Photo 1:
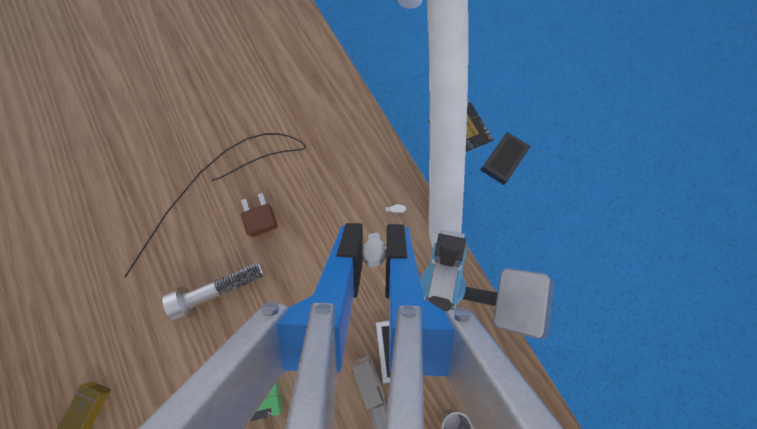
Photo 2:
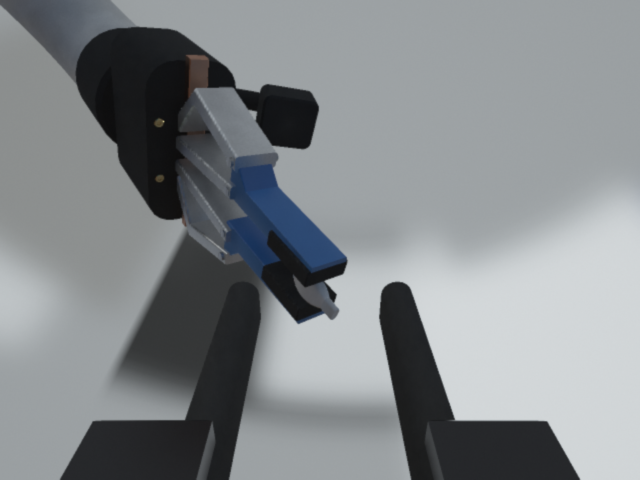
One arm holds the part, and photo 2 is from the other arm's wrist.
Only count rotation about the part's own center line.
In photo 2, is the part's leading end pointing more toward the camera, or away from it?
toward

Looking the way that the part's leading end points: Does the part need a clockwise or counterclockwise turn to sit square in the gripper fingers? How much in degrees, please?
11.1 deg clockwise
